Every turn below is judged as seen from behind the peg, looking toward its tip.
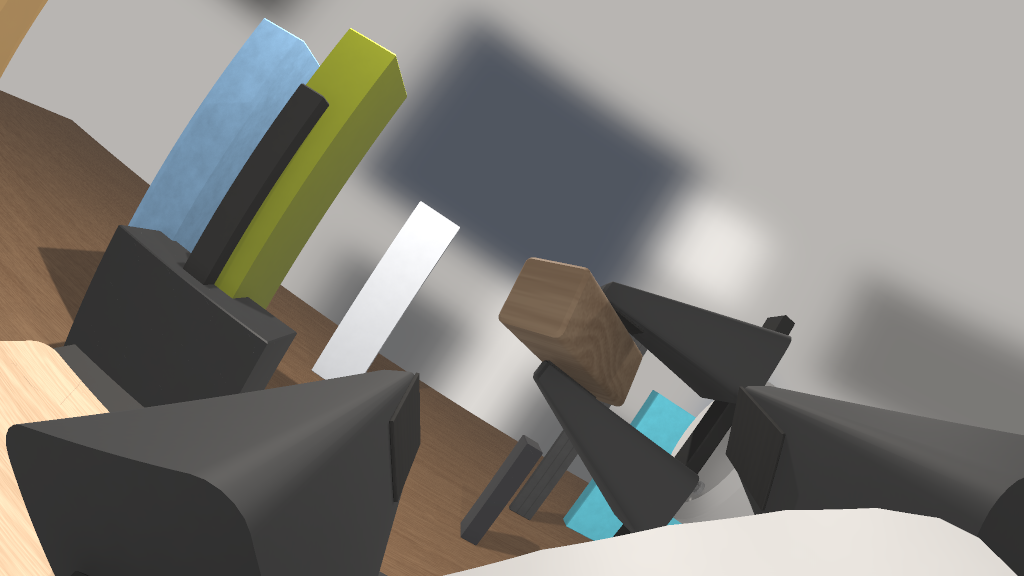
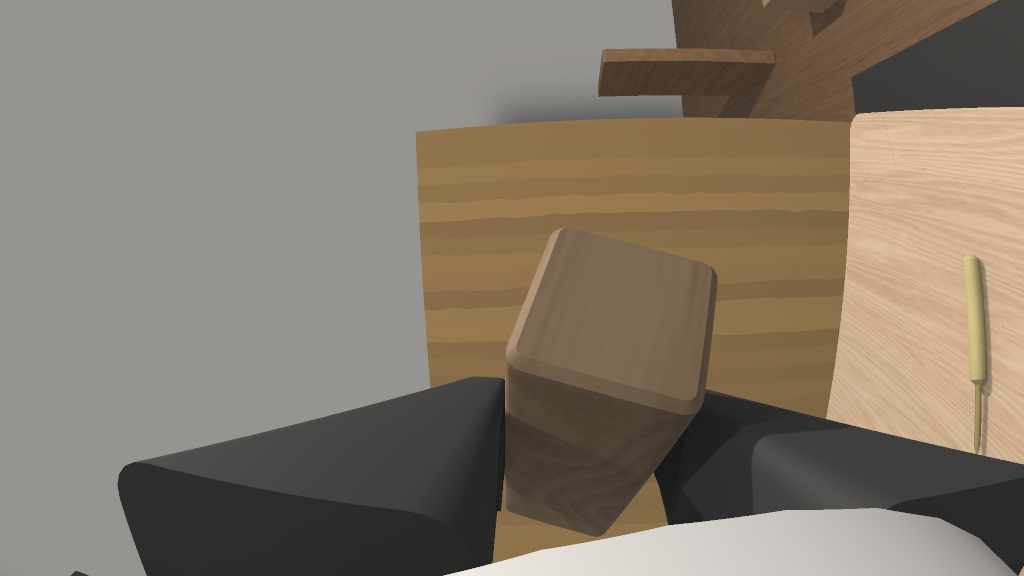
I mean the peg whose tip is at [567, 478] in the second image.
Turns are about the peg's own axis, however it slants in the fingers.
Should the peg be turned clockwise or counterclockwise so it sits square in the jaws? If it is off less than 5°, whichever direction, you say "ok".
counterclockwise
